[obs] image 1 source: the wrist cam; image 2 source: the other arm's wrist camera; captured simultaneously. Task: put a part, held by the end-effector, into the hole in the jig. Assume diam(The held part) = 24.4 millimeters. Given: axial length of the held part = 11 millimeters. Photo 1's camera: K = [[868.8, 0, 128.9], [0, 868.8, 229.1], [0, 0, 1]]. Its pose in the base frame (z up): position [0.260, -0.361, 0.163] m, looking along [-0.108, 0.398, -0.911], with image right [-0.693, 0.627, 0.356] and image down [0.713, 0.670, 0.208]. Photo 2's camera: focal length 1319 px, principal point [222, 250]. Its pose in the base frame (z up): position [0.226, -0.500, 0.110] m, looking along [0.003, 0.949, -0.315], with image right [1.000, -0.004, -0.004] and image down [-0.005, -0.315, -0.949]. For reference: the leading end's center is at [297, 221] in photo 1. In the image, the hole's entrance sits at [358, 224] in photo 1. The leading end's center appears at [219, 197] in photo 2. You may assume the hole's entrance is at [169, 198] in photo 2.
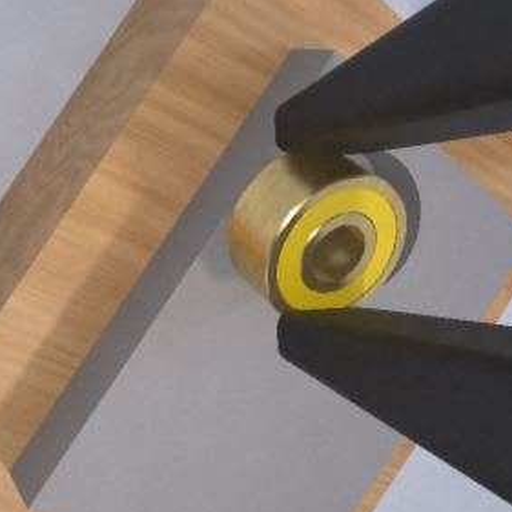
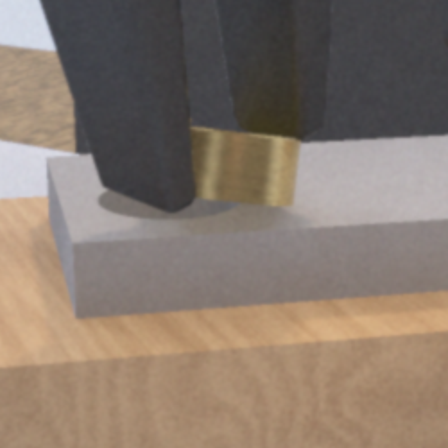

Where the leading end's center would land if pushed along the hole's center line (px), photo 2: [220, 216]
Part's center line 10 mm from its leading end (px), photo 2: [226, 136]
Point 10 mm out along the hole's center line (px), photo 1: [397, 237]
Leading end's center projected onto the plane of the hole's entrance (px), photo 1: [285, 217]
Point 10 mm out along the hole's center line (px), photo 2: [168, 142]

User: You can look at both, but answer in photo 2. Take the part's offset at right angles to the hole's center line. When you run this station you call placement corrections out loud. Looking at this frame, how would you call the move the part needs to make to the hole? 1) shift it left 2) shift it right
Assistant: 1

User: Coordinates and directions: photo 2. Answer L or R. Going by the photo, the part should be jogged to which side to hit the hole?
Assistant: L

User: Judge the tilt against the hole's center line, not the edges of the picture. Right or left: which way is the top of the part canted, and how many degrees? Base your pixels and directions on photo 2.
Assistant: Right, 7 degrees

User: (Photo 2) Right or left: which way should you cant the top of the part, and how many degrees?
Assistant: Left, 7 degrees

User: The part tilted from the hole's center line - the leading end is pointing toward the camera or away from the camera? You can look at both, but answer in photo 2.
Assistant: Toward

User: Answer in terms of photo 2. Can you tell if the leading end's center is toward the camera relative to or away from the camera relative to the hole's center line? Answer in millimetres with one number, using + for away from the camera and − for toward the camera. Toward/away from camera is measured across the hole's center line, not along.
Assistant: -11

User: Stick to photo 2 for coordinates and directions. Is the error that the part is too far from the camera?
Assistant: No
